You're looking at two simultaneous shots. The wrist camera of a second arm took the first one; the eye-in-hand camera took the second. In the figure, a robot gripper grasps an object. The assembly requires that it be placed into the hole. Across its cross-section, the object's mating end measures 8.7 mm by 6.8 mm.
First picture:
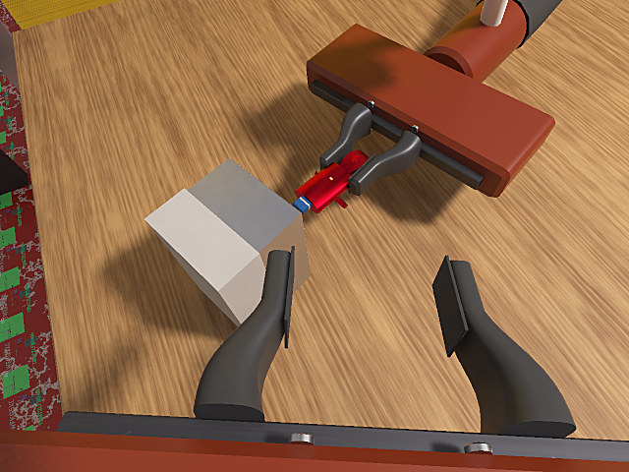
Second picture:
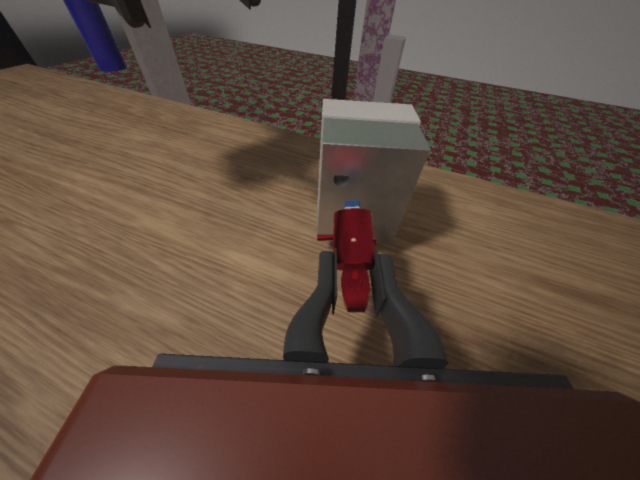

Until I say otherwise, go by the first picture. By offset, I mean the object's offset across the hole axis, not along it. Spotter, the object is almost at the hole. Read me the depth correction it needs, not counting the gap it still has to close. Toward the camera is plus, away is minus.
+9 mm
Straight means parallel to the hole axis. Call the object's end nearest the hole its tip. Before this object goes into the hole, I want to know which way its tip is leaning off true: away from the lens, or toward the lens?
Toward the lens
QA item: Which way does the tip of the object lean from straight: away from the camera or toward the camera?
The tip leans 5° toward the camera.
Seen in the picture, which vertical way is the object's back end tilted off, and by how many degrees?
Down, 3°
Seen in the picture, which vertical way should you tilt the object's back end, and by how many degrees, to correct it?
Up, 3°
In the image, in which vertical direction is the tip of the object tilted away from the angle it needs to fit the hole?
Up
